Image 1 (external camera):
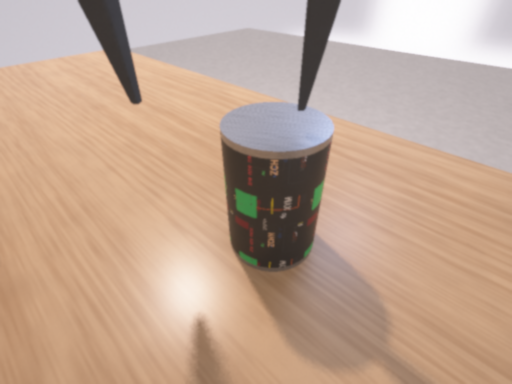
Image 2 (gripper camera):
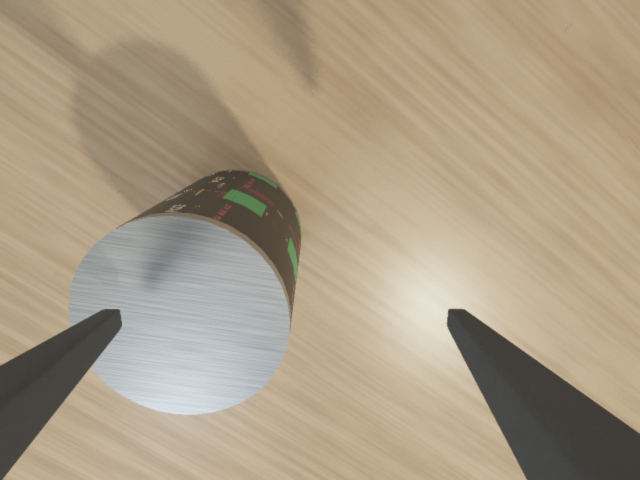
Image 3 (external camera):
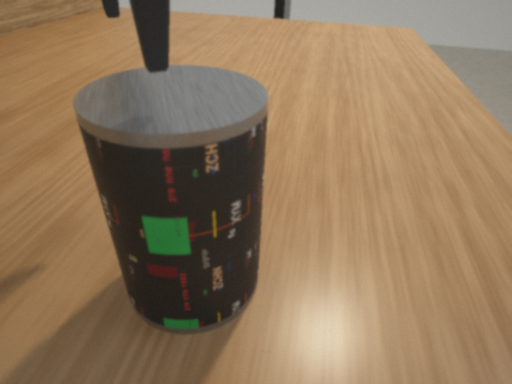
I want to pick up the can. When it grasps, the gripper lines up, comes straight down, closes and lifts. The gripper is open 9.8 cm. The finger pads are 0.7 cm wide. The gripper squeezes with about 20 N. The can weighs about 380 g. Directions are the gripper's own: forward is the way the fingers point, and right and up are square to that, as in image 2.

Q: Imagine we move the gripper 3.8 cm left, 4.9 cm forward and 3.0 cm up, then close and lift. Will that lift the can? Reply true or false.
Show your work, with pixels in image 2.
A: Open fingertips: [67, 189] and [319, 189]
Their height above the table: 7.5 cm
Way in: clear.
The fingers overlap it by 3.5 cm from their tips.
They only catch its edge, so the first finger pushes it aside.
Answer: false
